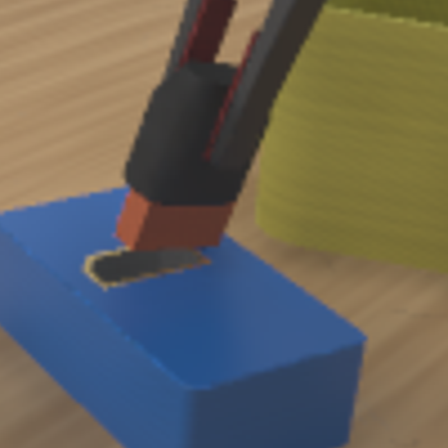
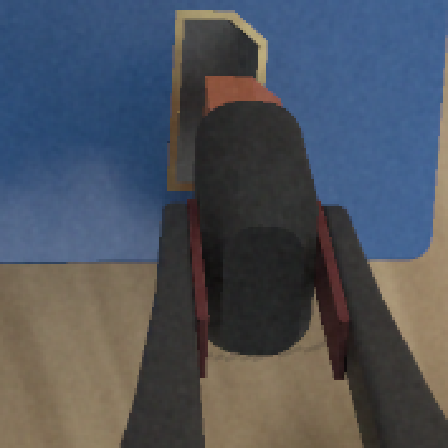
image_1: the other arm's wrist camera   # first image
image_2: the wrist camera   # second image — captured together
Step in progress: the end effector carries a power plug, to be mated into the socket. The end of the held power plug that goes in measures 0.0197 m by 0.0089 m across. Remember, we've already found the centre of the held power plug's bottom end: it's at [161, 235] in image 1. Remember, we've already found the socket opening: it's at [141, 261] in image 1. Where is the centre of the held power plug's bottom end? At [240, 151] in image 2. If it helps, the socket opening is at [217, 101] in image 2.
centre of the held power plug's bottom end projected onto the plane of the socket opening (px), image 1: [160, 249]
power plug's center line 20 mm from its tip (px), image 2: [252, 232]
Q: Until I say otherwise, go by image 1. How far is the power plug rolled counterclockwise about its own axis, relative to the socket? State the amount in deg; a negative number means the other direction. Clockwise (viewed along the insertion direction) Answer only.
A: 3
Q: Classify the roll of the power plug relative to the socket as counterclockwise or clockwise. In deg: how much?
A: 3° counterclockwise
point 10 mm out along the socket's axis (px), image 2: [238, 120]
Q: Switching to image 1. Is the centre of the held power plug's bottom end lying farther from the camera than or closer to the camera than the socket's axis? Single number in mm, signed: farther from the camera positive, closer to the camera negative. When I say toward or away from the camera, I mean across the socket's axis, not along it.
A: 5
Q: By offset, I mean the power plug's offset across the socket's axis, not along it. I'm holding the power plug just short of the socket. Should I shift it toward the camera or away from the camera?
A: I should shift it toward the camera.
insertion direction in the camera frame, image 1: [-0.03, 0.84, 0.55]
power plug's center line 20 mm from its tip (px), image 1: [200, 137]
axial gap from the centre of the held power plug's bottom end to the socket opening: 3 mm
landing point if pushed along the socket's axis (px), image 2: [234, 145]
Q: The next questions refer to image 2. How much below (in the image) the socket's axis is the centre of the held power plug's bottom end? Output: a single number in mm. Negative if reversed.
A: 6
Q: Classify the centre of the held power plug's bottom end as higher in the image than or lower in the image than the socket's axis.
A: lower
